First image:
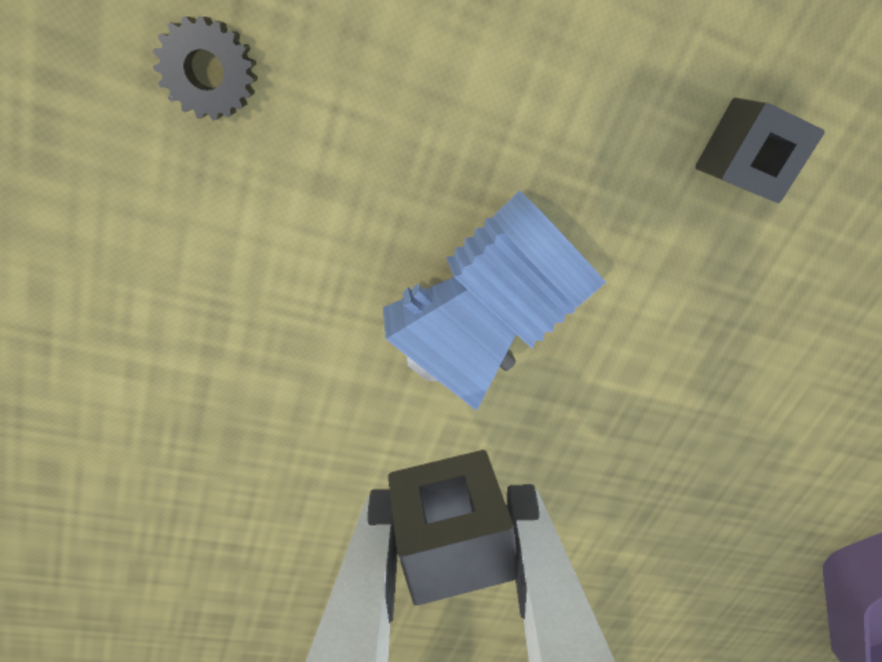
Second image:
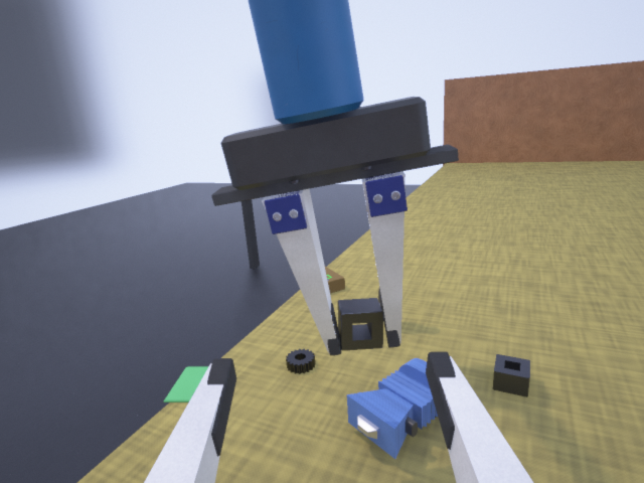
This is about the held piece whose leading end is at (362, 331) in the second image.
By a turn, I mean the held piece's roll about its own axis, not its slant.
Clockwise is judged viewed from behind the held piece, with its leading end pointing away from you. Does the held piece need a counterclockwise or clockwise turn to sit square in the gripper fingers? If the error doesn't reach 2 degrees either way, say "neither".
clockwise
